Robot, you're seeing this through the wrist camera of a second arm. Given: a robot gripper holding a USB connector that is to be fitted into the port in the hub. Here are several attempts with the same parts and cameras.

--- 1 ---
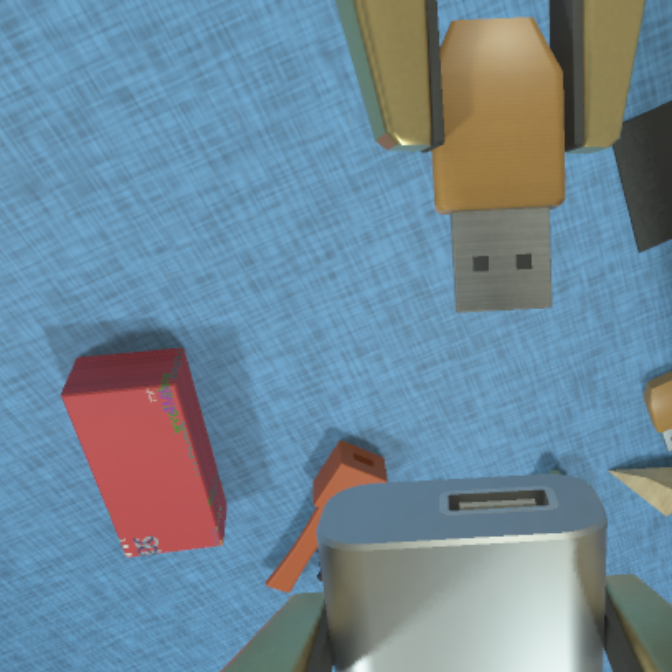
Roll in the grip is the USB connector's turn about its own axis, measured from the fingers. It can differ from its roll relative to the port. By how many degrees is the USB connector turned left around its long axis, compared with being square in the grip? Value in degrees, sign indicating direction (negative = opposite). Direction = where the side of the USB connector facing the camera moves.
20
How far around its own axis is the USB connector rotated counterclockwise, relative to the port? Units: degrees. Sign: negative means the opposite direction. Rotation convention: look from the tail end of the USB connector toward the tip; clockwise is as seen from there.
0
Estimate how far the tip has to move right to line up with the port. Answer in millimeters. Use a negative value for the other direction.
-1
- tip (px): [502, 309]
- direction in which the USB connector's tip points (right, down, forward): [0.05, 0.97, 0.25]

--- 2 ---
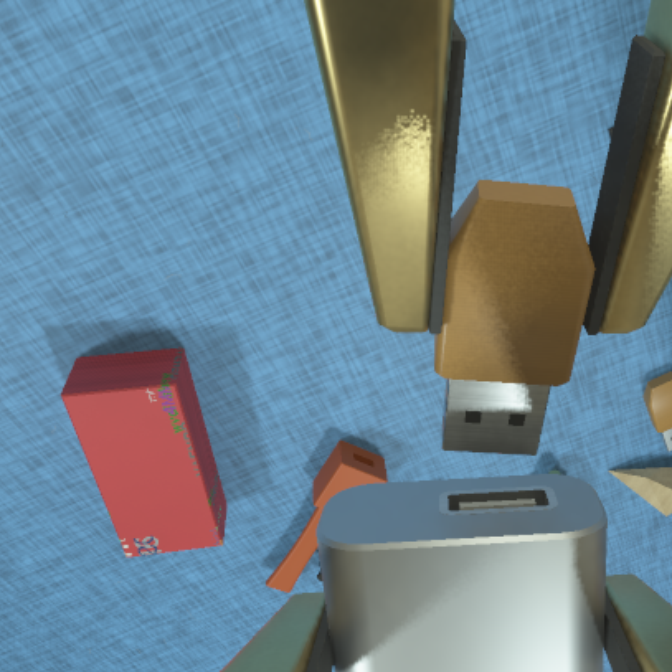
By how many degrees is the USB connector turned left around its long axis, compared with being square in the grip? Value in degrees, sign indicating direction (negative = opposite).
7
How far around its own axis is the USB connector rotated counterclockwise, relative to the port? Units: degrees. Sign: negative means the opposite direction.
0
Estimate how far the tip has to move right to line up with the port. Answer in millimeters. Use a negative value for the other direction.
1
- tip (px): [488, 442]
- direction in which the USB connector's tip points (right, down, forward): [-0.10, 0.74, 0.66]

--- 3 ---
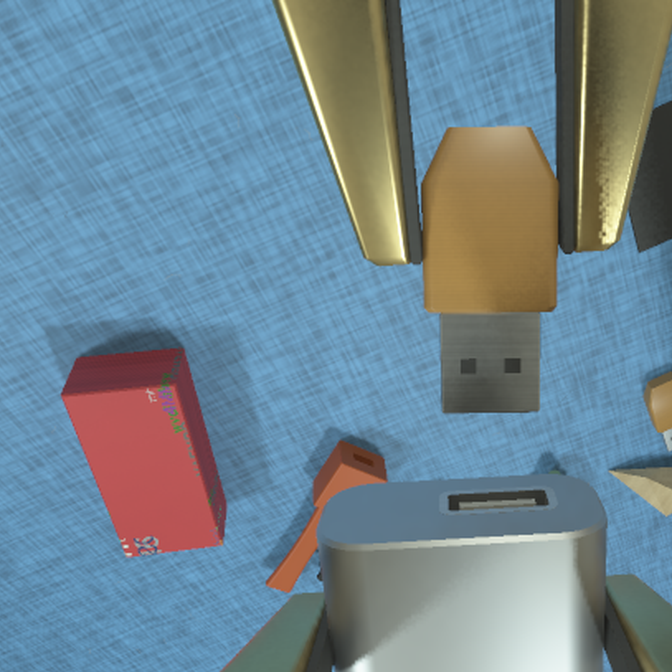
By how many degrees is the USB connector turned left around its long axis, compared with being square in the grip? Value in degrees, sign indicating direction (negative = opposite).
0
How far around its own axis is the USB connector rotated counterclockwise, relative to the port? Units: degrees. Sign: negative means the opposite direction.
-1
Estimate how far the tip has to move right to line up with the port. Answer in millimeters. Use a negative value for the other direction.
1
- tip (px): [490, 410]
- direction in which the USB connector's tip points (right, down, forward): [0.01, 0.97, 0.23]

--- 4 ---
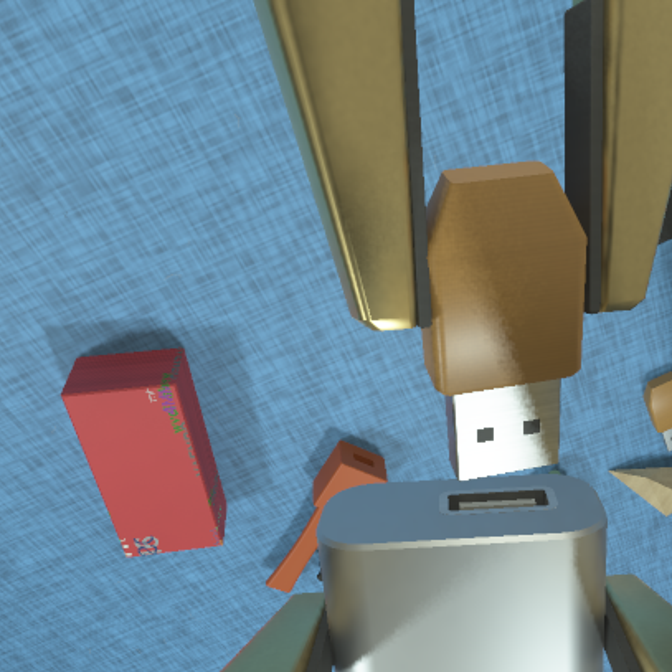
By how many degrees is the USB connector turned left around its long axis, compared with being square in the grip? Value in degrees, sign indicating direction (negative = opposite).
5
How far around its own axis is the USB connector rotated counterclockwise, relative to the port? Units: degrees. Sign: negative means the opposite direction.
11
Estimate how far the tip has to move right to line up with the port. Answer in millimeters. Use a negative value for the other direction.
-1
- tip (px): [503, 462]
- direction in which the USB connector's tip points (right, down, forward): [0.04, 0.81, 0.58]

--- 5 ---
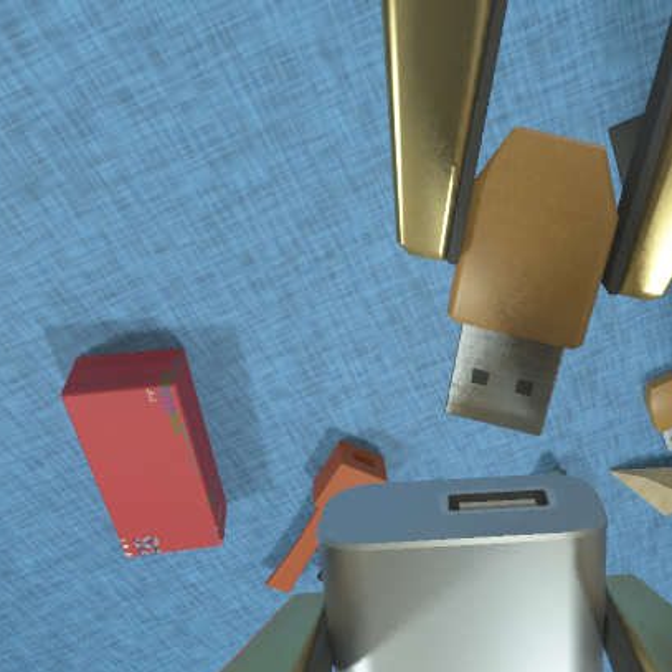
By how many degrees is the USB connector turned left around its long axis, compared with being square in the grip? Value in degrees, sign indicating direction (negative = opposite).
10
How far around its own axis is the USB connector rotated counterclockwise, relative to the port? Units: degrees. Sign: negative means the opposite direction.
-10
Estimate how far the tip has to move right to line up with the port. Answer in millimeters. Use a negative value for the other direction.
0
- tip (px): [494, 418]
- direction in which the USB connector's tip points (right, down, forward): [-0.20, 0.85, 0.49]

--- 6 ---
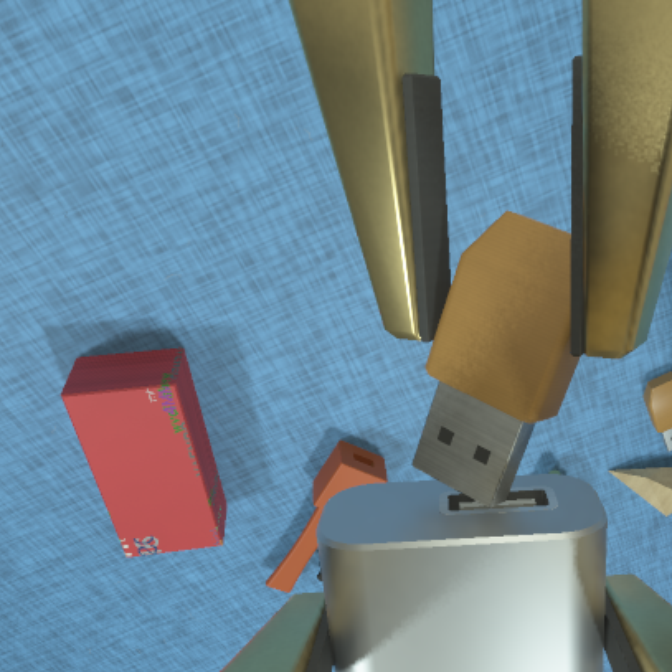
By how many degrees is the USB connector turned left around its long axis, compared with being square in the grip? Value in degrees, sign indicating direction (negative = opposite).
-2
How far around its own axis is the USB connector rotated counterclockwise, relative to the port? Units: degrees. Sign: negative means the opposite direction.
-32
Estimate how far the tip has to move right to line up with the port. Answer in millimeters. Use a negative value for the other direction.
5
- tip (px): [457, 484]
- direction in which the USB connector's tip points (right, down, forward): [-0.32, 0.88, 0.34]

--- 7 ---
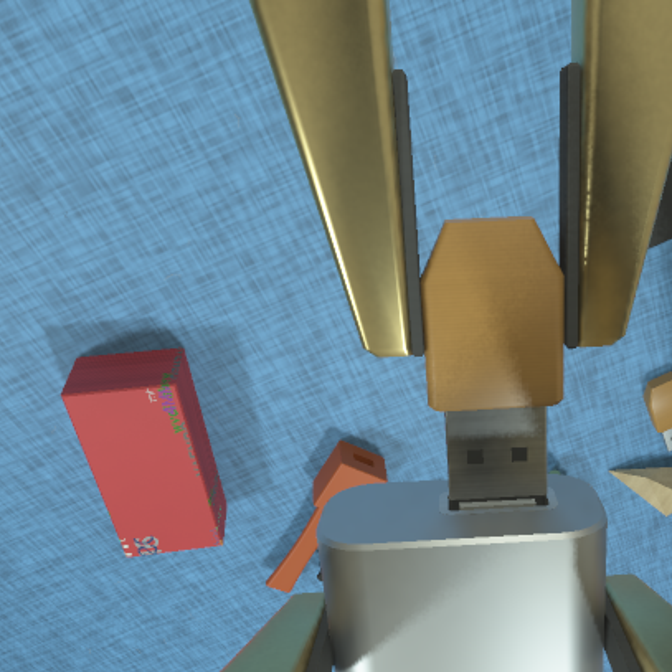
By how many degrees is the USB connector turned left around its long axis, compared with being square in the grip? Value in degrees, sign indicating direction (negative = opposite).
0
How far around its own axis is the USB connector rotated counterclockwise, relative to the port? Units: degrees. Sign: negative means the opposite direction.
0
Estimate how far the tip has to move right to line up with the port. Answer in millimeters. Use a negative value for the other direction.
0
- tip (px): [497, 491]
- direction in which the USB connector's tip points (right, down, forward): [0.04, 0.92, 0.39]

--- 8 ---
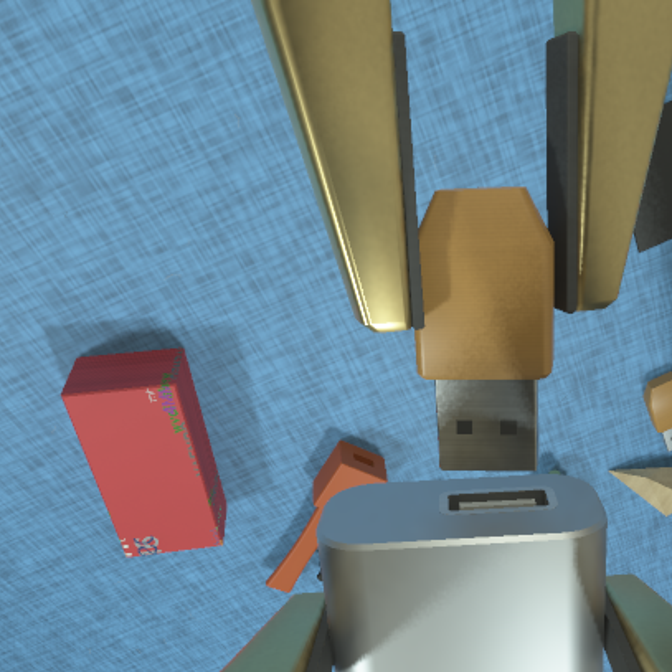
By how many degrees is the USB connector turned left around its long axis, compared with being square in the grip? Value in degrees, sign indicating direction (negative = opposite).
25
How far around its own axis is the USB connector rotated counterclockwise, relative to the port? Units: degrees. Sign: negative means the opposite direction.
-10
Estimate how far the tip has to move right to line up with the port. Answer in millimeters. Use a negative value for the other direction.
1
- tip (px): [489, 464]
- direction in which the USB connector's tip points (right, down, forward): [0.04, 0.92, 0.39]
